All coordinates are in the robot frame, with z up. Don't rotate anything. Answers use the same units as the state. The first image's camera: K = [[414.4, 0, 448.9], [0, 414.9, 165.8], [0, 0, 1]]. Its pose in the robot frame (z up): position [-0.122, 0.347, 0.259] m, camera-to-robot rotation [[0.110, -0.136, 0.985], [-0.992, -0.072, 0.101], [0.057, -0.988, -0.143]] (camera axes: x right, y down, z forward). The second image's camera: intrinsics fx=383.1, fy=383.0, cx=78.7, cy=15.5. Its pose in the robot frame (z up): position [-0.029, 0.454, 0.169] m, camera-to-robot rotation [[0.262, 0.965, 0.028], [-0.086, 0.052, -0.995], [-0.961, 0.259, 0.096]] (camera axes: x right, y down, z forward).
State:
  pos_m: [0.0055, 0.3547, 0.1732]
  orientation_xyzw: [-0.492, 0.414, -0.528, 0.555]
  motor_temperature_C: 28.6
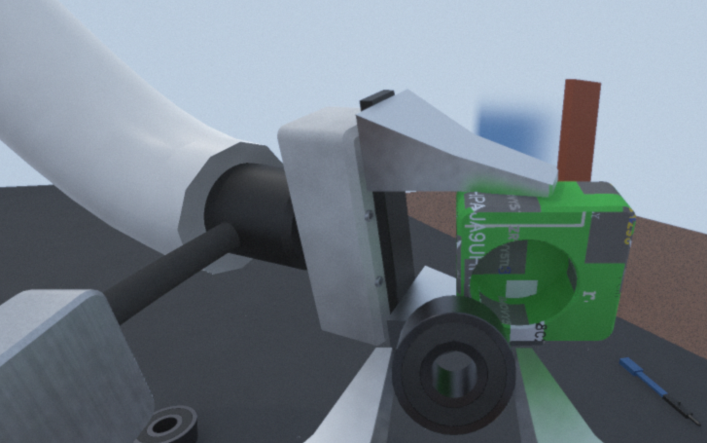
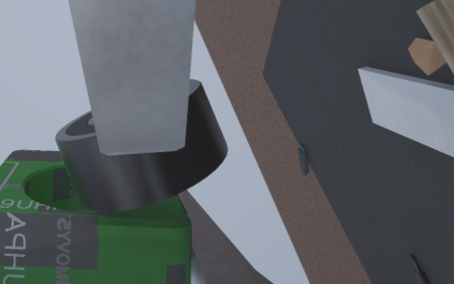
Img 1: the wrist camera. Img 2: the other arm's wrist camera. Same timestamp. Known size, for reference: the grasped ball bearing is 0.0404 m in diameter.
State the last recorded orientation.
[-0.492, 0.414, -0.528, 0.555]

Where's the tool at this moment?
[0.0055, 0.3547, 0.1732]
